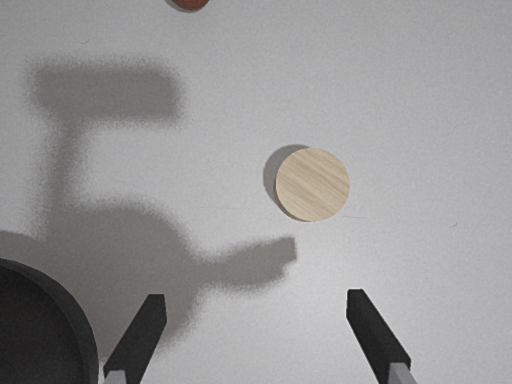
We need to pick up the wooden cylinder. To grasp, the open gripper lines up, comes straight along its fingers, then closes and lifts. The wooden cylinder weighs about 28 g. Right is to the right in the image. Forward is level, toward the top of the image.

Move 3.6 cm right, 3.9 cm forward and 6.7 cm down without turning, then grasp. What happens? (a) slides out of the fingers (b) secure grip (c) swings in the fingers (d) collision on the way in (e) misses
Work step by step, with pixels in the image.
Open fingertips: (248, 223) and (363, 221)
Their height above the table: 0.6 cm
Way in: clear.
The fingers overlap it by 1.5 cm from their tips.
They meet a corner or a slope.
That's too steep for friction to hold.
Answer: a

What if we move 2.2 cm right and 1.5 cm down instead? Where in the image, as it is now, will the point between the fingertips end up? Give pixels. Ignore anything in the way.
(299, 297)

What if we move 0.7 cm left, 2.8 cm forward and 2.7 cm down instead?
(243, 240)

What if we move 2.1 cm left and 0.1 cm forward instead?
(210, 304)

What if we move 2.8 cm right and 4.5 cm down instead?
(302, 285)

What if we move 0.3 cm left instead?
(250, 305)

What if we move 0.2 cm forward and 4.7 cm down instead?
(255, 281)

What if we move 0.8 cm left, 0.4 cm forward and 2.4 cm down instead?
(242, 285)

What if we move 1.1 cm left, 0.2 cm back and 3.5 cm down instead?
(236, 293)
